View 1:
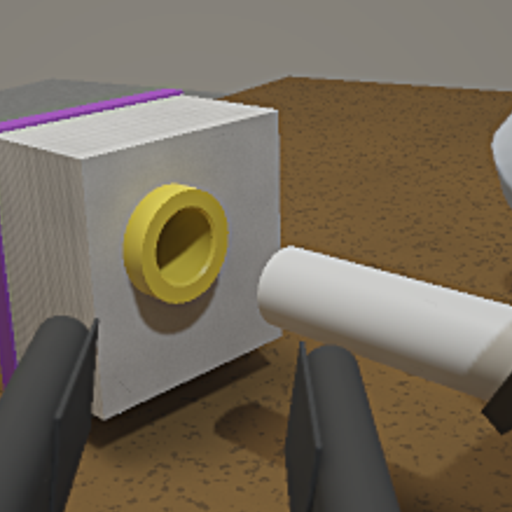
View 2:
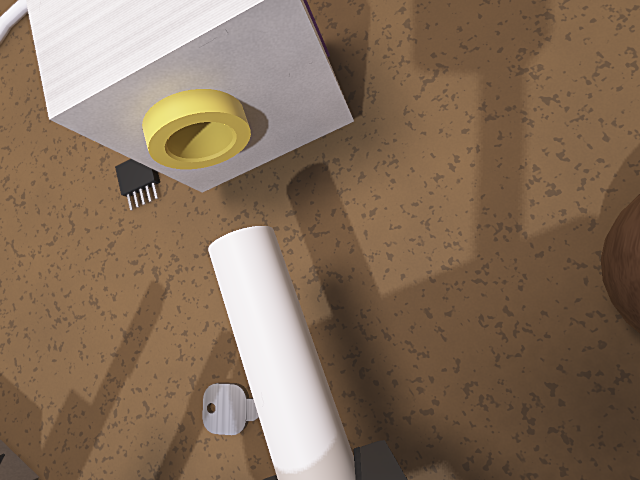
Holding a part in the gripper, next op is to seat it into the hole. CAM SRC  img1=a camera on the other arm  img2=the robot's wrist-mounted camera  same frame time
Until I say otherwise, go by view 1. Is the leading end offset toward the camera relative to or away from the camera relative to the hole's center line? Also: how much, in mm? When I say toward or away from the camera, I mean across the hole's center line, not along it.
Away, 3.0 mm
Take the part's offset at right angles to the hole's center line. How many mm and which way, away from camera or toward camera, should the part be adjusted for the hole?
3.0 mm toward the camera.
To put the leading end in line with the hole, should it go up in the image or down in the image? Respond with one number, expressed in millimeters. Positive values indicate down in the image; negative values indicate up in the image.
-1.7
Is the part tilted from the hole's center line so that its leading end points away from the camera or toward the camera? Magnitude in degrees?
Toward, 1°
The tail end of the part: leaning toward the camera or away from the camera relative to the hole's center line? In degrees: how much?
Away, 1°
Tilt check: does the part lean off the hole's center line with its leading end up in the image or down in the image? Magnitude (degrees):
Down, 1°
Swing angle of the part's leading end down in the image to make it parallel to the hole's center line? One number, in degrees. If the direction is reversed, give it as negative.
-1
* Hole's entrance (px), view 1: (186, 246)
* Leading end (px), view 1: (284, 286)
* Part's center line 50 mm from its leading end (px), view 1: (479, 347)
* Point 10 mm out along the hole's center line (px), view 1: (214, 255)
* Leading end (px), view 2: (241, 240)
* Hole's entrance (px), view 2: (201, 143)
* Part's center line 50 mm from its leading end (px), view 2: (301, 421)
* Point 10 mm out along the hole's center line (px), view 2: (210, 173)
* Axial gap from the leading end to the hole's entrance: 31.6 mm
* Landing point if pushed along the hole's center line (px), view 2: (212, 144)
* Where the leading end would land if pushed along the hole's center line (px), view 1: (192, 255)
